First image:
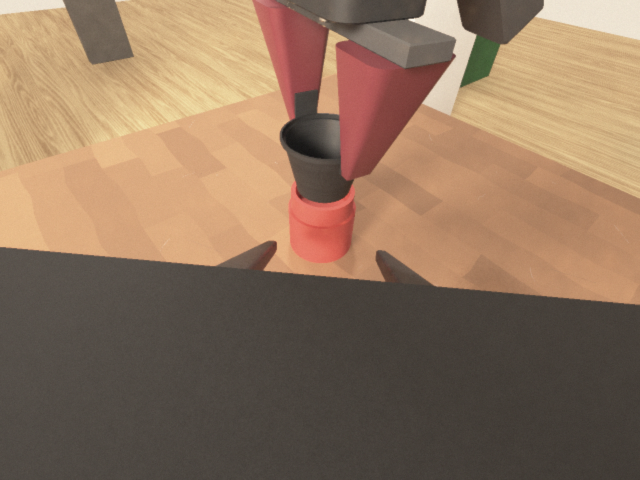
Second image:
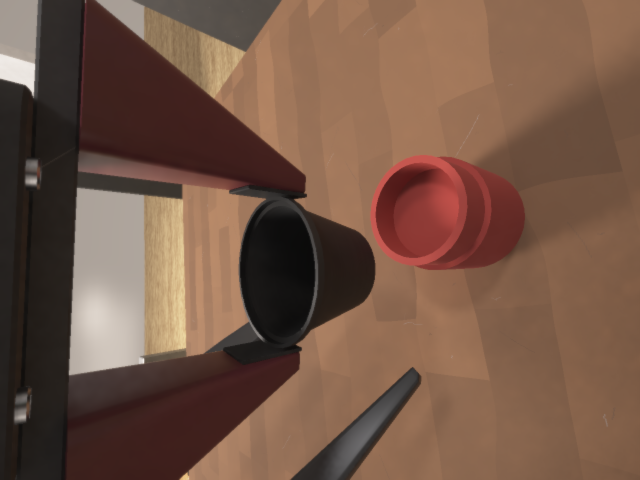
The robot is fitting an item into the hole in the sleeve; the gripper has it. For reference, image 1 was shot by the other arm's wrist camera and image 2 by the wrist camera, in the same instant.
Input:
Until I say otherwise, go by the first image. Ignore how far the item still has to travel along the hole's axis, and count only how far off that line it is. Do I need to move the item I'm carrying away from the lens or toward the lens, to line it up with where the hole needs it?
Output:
I need to move it away from the lens.
